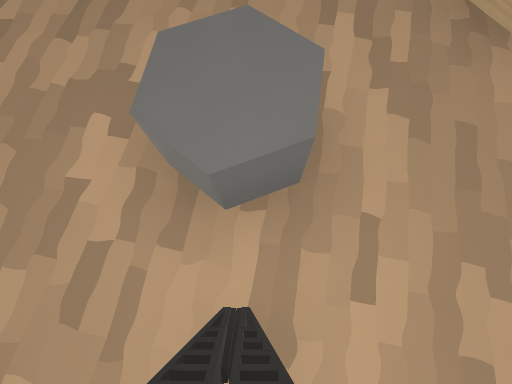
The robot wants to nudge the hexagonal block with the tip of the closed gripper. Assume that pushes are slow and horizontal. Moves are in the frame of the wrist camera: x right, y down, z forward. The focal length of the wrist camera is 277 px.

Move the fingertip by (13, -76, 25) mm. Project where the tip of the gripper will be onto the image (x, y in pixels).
(269, 123)

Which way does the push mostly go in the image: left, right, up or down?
up

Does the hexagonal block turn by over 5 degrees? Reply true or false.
true

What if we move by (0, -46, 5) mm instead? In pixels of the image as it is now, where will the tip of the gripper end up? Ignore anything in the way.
(237, 188)
